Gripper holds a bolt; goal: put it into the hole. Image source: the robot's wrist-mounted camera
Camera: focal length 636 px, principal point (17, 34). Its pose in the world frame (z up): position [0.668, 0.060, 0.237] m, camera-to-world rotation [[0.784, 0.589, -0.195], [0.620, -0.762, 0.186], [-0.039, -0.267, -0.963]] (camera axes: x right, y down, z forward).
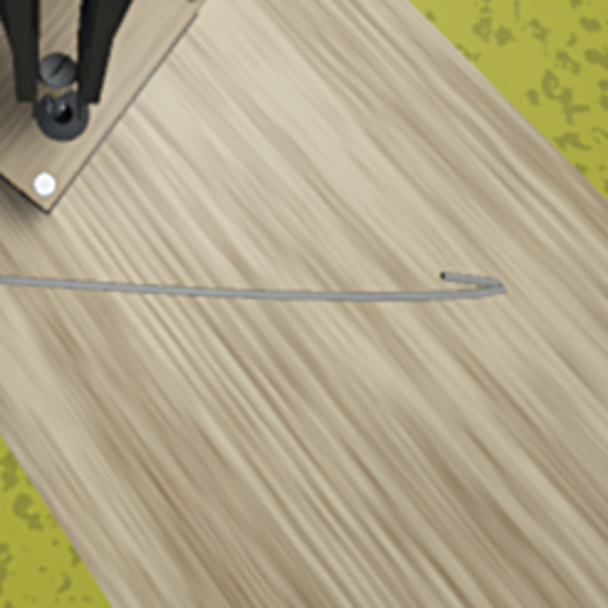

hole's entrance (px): (63, 114)
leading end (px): (55, 107)
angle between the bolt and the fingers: 10°
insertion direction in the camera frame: [0.04, 0.27, 0.96]
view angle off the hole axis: 9°
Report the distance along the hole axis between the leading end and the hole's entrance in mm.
Can't tell exactly from nearly end-on: probably 1 to 21 mm. A look from the side would help.
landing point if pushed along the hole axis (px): (54, 113)
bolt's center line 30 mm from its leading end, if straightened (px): (57, 87)
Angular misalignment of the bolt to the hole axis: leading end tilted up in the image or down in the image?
down
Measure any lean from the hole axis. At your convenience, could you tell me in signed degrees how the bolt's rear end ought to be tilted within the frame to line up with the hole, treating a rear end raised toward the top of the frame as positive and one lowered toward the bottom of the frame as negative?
-8°
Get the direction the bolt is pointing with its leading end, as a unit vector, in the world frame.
[0.08, -0.11, -0.99]
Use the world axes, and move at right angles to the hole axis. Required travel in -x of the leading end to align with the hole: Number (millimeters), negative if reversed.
-2.2
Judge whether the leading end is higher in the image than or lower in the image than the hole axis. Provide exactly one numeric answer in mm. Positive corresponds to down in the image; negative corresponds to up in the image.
-0.2
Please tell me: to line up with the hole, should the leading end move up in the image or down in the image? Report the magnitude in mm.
down, 0.2 mm
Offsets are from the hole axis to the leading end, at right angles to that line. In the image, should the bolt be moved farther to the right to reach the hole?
Yes
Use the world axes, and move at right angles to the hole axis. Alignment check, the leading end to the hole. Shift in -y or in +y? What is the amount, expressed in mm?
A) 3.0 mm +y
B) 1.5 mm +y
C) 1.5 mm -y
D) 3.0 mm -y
B
